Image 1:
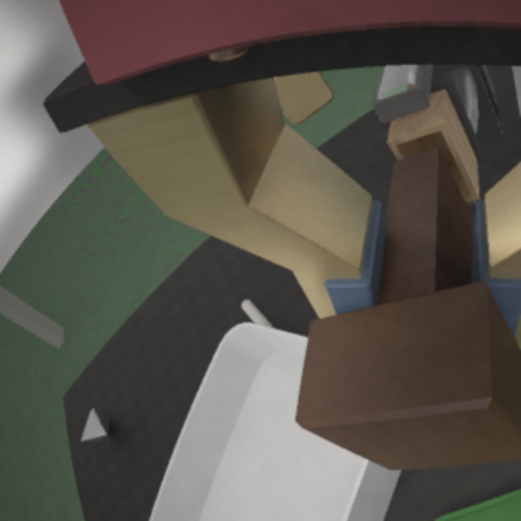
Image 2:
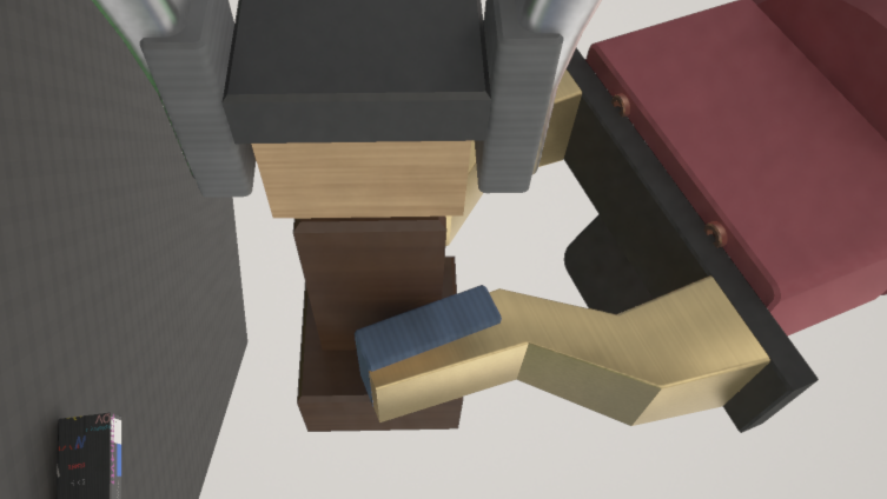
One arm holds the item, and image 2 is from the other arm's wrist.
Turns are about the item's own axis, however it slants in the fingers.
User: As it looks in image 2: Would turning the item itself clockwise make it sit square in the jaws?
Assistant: No
